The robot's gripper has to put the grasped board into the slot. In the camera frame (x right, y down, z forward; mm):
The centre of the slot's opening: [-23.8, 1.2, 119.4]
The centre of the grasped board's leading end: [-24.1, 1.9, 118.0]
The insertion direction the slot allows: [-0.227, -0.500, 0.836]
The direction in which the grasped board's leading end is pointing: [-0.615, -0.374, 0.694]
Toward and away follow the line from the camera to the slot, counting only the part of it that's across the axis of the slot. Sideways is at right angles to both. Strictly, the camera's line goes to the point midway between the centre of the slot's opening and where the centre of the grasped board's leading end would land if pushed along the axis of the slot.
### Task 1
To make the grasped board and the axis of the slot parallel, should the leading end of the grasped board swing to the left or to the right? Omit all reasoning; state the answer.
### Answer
Right
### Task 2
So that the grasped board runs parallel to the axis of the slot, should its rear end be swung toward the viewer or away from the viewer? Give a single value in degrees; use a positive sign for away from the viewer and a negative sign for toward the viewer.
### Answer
+2
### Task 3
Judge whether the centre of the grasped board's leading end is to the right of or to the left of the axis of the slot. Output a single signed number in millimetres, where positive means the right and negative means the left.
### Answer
-0.7
